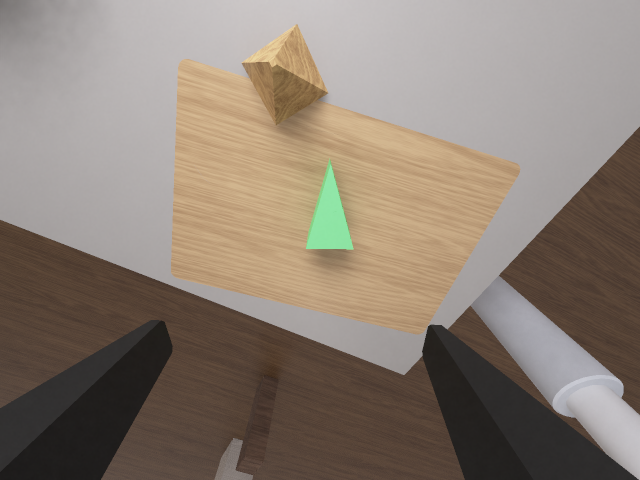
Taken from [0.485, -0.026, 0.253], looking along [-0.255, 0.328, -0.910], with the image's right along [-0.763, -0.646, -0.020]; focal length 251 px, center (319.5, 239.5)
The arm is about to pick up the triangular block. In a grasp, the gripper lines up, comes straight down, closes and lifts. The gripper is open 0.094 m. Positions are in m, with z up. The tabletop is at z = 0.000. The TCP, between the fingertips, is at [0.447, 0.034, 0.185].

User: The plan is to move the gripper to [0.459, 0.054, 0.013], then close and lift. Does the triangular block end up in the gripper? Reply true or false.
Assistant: false
